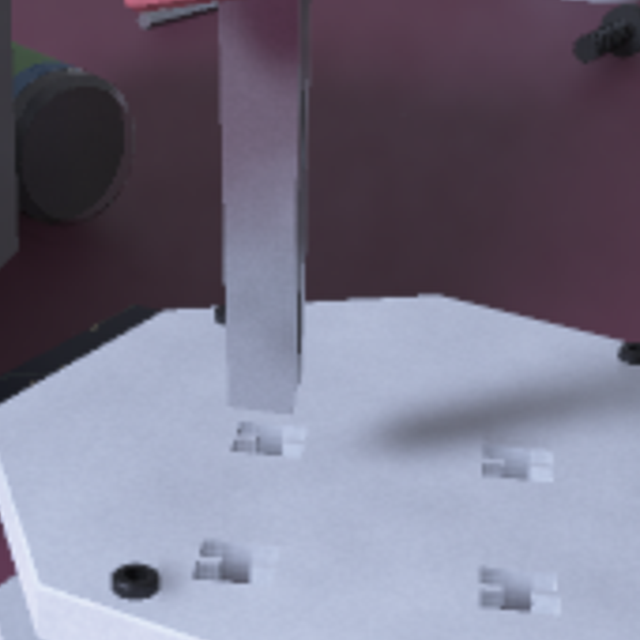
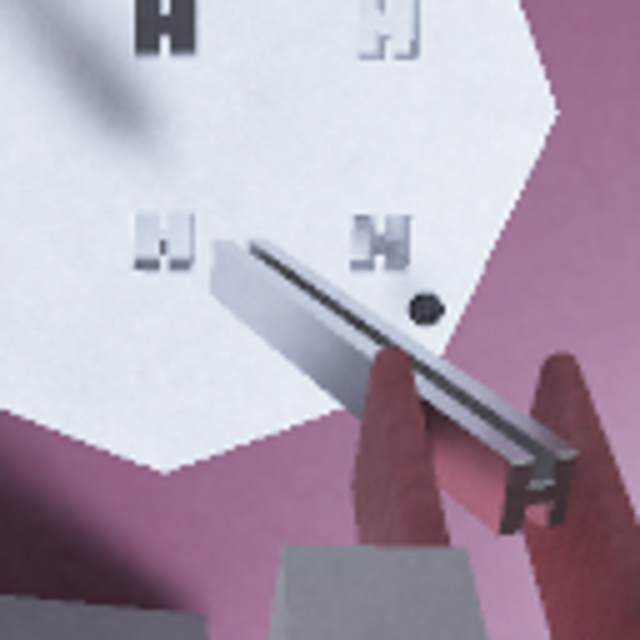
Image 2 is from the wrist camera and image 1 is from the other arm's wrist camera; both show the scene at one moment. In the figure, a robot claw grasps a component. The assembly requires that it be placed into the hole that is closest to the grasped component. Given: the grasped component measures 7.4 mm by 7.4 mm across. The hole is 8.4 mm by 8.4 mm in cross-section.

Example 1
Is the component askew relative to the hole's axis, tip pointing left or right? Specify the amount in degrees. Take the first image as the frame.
2° right

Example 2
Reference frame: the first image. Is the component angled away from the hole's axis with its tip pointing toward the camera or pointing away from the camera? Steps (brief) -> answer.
If it were straight, the component would be seen about 65° from end-on
It's seen about 46° from end-on
Its back end leans 65 - 46 = 19° toward the camera, so its tip points away from the camera
So: away

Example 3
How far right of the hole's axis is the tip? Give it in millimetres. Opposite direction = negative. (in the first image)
-0.8

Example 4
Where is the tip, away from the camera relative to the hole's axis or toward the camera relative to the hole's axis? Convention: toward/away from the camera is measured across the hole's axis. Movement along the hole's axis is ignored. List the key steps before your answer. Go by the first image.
The first image: tip at [265, 390], hole at [270, 439]
The second image: tip at [236, 265], hole at [163, 242]
Let g be the gap along the axis, d the offset away from the first image's camera, and s the offset to the right in the first image
s ≈ -0.8 mm
In the first image it looks 5.5 mm out along the axis: 0.9 g + 0.44 d = 5.5
In the second image it looks 9.6 mm across the axis (right is positive): -0.99 d - 0.1 s = 9.6
Solving: g = 10.8 mm, d = -9.6 mm
So: toward

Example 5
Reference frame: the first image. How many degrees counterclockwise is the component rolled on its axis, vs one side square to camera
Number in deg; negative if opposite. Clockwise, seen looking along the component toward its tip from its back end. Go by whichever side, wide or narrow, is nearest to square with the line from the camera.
-10
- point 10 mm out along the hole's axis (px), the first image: [273, 363]
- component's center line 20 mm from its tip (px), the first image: [265, 252]
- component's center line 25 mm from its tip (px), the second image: [317, 327]
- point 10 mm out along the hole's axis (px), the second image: [163, 264]
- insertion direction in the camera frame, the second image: [0.02, -0.20, 0.98]
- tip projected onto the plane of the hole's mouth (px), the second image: [233, 241]
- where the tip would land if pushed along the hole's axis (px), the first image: [261, 475]

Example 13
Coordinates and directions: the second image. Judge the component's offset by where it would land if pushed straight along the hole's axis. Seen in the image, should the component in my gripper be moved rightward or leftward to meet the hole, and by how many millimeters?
Leftward, 9.6 mm

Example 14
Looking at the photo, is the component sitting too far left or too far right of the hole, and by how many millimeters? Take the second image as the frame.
Too far right, 9.6 mm

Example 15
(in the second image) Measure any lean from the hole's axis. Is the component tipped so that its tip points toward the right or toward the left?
Its tip points toward the left.
